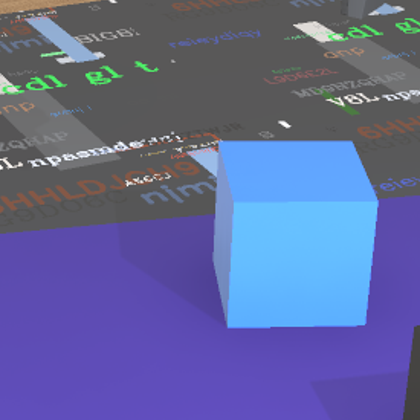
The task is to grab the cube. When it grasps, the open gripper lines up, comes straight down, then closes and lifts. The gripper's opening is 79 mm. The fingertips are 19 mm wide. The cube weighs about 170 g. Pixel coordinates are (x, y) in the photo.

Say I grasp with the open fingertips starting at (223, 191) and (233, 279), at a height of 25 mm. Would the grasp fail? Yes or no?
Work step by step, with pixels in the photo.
Way in: clear.
The fingers overlap it by 32 mm from their tips.
Width at the pads: 56 mm
Once gripped, the pads press on it head-on.
Weight: about 170 g
Center of mass: (290, 232), 26 mm horizontally from the middle of where it's gripped
The pads can hold that.
Answer: No
